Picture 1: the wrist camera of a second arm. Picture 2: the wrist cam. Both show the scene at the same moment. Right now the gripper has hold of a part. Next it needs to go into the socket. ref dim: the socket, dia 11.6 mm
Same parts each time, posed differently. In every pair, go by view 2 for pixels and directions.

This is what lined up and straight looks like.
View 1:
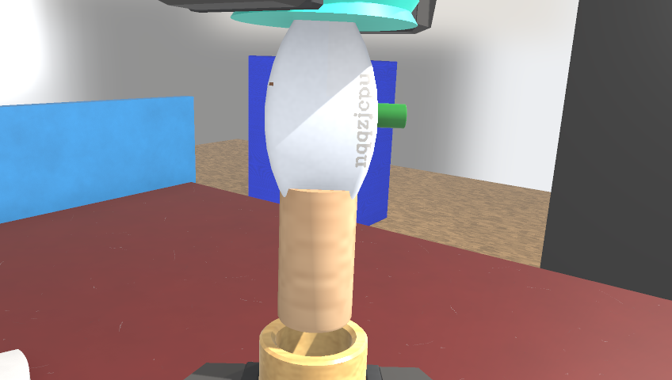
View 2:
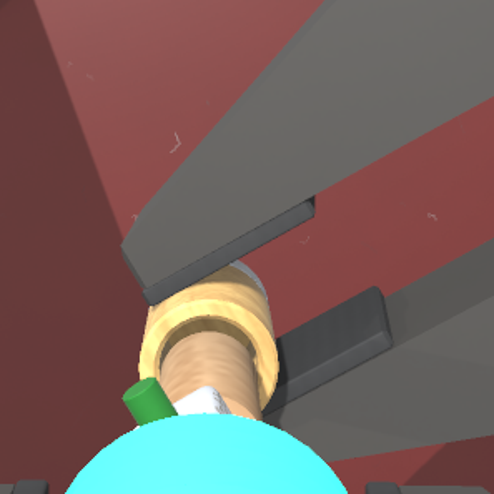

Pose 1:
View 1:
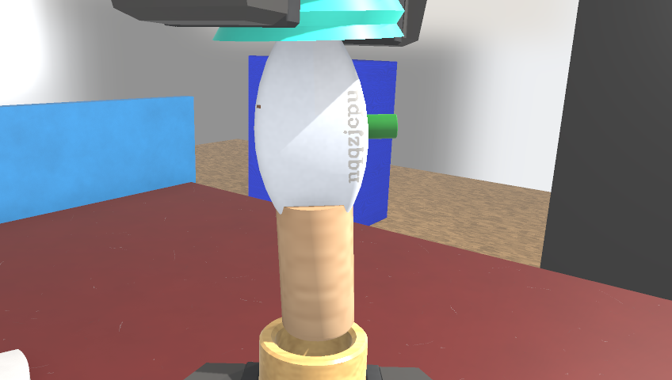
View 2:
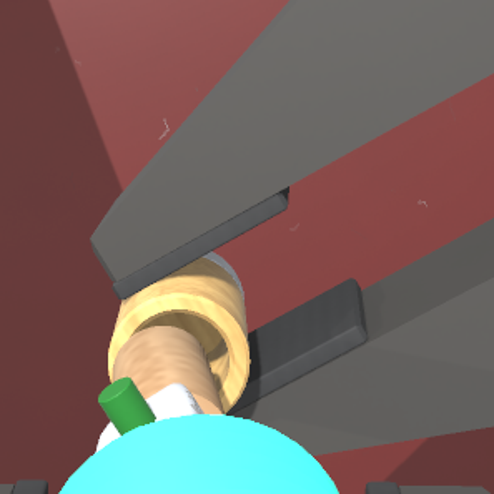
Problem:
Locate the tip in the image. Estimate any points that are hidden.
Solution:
[161, 371]
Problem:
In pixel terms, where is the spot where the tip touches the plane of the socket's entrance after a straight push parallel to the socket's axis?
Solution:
[161, 367]
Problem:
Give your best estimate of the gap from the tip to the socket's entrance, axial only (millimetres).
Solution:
1.1

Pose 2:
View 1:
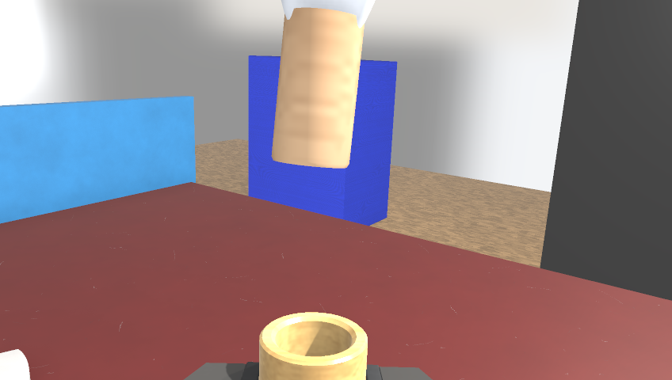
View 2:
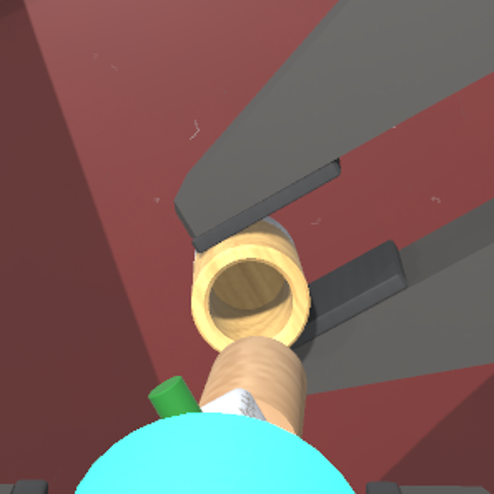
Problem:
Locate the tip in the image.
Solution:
[258, 381]
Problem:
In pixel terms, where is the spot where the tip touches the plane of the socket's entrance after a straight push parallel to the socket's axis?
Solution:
[250, 315]
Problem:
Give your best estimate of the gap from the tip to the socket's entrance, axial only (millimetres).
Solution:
25.9

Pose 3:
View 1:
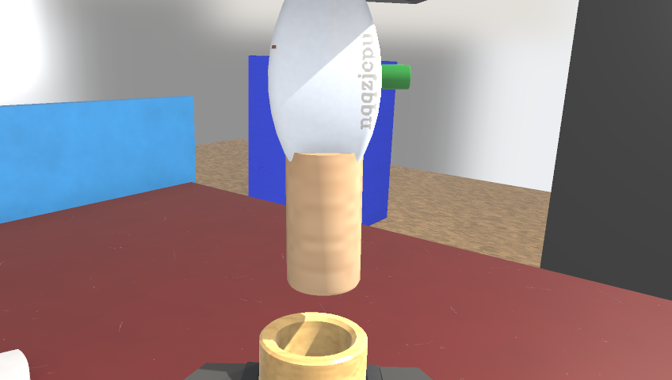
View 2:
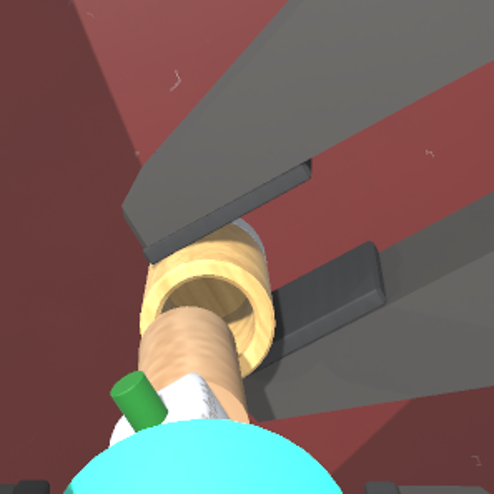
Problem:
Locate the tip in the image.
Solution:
[187, 351]
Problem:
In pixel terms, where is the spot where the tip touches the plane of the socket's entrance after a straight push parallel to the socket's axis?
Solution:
[189, 325]
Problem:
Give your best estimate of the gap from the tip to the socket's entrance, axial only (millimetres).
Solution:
8.0

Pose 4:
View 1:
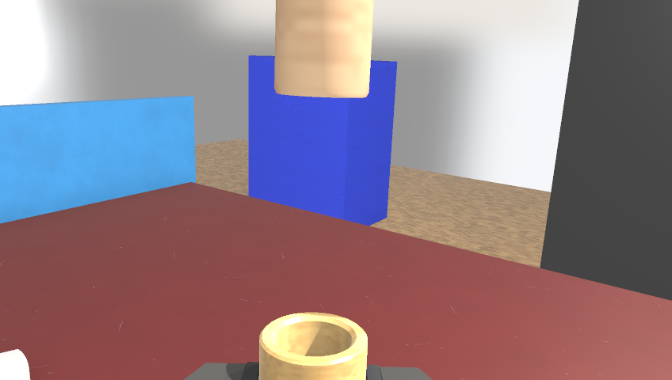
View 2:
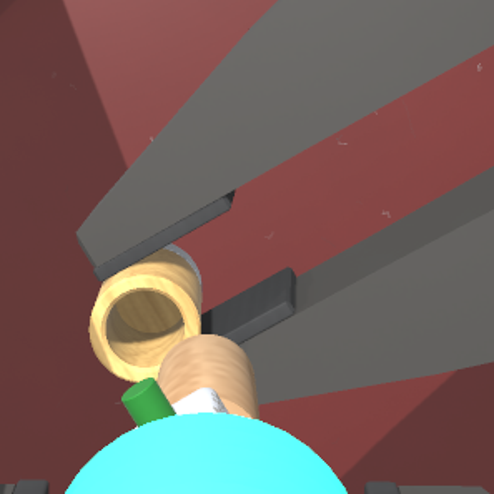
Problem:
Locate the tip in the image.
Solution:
[206, 380]
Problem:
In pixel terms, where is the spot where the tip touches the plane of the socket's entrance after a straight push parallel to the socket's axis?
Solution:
[207, 293]
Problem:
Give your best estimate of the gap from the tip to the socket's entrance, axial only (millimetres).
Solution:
35.9

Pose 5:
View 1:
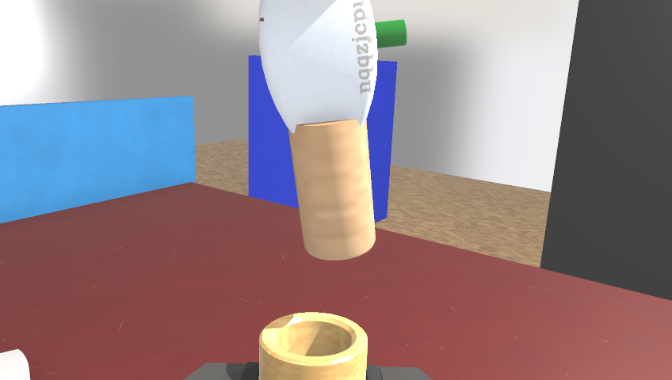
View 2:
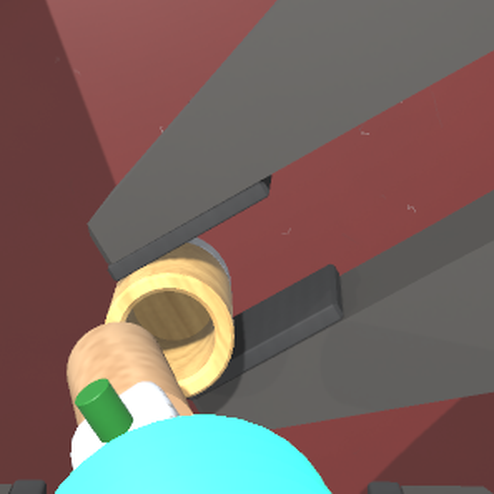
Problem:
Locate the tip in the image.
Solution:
[115, 367]
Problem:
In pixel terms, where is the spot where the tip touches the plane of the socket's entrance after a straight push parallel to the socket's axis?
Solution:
[124, 331]
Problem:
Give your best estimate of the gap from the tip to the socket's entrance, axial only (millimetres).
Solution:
13.1
